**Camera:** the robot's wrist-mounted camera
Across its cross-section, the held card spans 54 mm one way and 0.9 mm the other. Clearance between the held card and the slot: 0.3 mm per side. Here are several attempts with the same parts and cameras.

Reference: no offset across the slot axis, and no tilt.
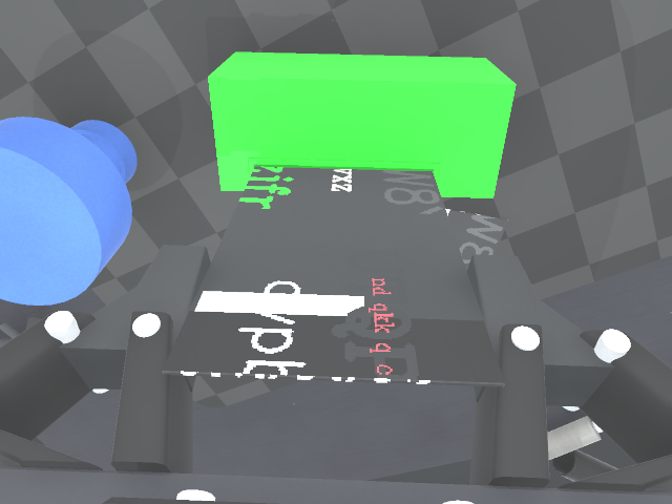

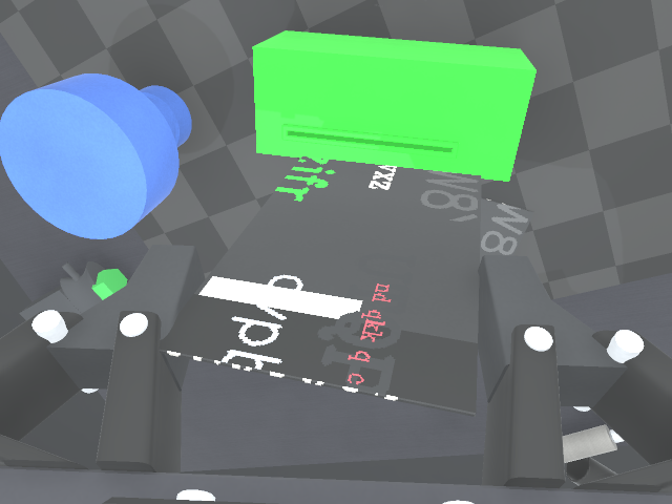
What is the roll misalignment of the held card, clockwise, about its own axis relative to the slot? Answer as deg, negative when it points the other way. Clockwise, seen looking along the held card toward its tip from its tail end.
-2

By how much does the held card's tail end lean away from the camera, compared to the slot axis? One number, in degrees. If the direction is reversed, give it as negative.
+3

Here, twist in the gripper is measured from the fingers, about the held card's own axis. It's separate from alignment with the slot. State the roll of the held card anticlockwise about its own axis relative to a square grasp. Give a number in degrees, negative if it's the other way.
0
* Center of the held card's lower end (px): (388, 166)

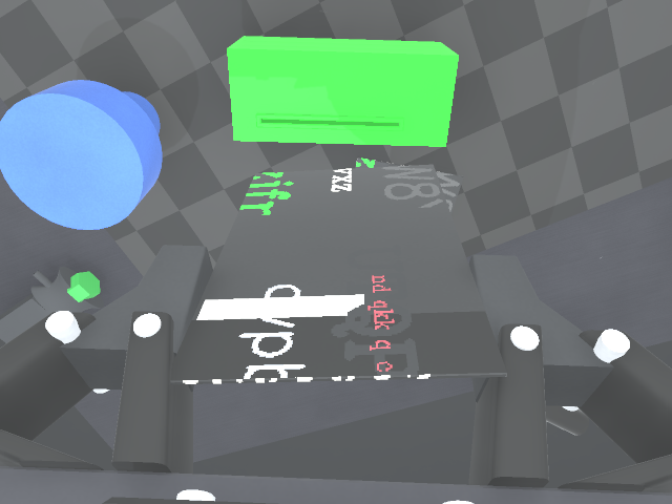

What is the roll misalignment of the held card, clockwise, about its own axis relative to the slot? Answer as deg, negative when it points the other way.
-5

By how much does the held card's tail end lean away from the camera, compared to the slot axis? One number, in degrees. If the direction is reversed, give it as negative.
+2

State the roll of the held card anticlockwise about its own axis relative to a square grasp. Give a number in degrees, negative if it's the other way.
+5
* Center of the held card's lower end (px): (343, 170)

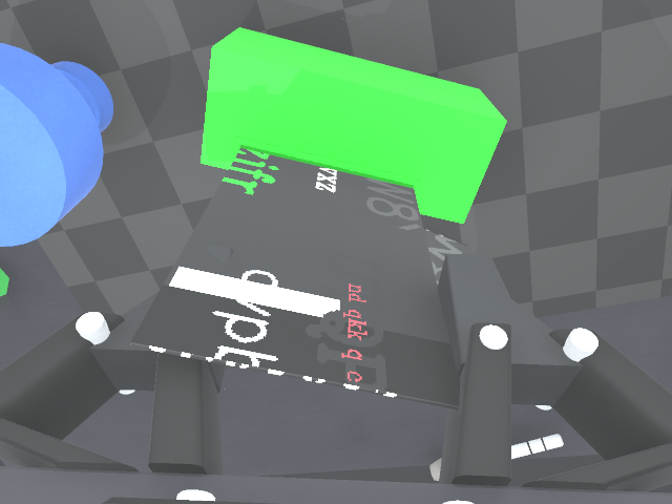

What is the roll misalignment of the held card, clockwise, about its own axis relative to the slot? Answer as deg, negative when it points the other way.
0

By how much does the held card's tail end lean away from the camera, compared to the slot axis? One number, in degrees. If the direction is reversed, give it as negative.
0

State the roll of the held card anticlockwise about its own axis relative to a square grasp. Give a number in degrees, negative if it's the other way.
-12
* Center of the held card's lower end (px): (328, 169)
